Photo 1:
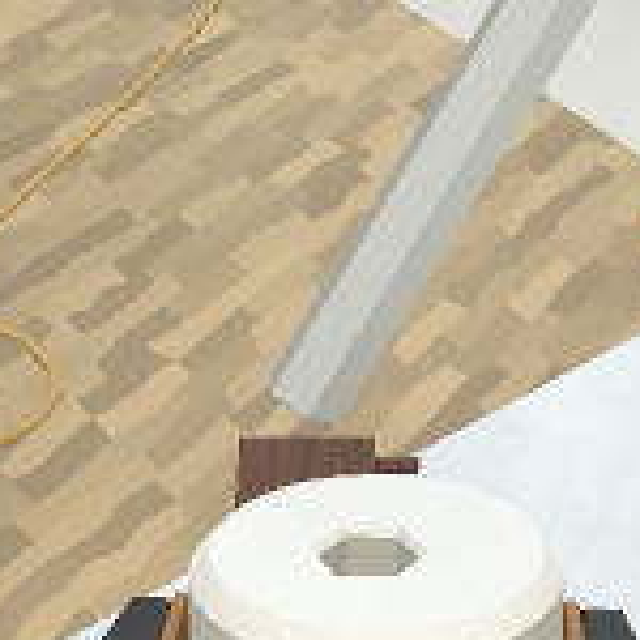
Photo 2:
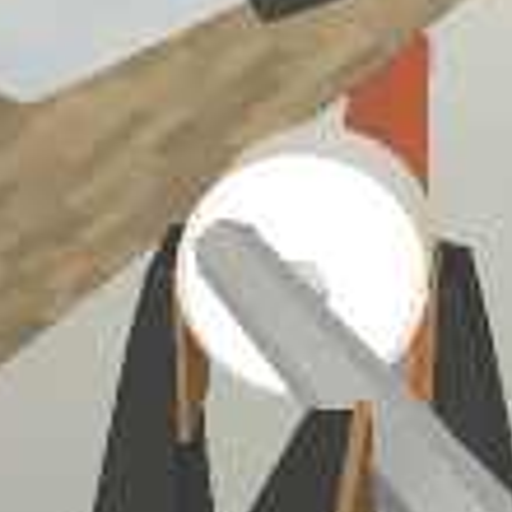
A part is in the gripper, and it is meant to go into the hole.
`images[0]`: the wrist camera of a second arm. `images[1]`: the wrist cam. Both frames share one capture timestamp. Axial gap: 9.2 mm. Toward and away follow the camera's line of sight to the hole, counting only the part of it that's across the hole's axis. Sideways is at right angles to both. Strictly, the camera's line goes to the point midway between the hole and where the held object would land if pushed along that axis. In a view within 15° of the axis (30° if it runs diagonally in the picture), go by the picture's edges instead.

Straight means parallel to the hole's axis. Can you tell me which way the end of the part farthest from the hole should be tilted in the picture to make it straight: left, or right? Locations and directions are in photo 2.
Left
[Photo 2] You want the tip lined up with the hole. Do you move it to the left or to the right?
right
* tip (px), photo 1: (301, 403)
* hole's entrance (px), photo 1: (368, 550)
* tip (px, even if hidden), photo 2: (223, 247)
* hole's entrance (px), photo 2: (292, 295)
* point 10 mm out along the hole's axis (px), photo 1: (370, 433)
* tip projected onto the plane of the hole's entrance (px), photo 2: (241, 220)
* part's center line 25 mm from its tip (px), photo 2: (297, 332)
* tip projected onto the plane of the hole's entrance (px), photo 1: (301, 501)
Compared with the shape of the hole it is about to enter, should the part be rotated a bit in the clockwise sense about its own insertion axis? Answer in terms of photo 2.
No
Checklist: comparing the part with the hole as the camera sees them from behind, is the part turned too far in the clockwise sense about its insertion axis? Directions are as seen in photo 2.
Yes
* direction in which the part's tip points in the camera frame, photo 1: [-0.51, 0.85, 0.13]
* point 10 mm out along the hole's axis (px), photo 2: (276, 328)
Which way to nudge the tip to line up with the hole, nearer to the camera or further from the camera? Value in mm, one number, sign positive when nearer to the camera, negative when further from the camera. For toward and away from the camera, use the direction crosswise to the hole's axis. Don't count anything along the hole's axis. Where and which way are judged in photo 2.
-5
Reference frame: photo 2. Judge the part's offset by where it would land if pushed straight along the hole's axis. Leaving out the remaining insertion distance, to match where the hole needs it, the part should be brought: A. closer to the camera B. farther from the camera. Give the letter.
B
